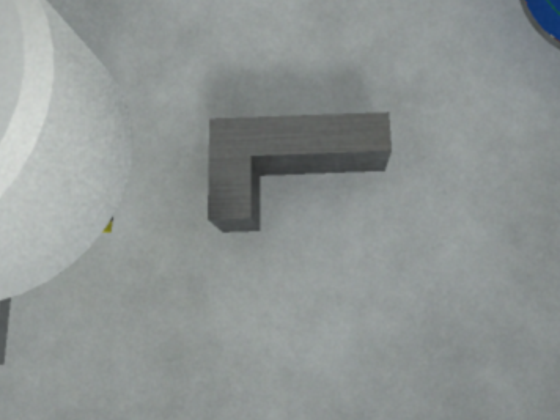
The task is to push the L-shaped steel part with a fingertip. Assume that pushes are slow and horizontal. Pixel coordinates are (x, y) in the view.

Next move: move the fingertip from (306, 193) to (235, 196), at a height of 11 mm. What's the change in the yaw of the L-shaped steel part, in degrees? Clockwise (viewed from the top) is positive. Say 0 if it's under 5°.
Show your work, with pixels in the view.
In the view, it goes mostly left.
The center of mass is at (285, 158).
The push's line passes below the center of mass.
Pushing left, below the center of mass, turns it clockwise.
Answer: 7
